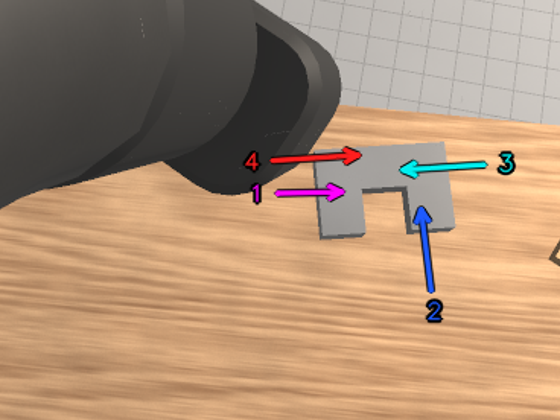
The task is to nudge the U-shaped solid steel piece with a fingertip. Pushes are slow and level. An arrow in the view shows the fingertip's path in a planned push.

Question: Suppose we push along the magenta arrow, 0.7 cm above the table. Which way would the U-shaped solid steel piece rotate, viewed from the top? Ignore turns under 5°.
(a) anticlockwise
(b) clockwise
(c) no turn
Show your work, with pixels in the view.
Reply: The push goes from (277, 193) to (341, 191).
In the view, it goes mostly right.
The center of mass is at (381, 186).
The push's line passes through the center of mass.
Pushing right, through the center of mass, slides it with almost no turn.
Answer: c
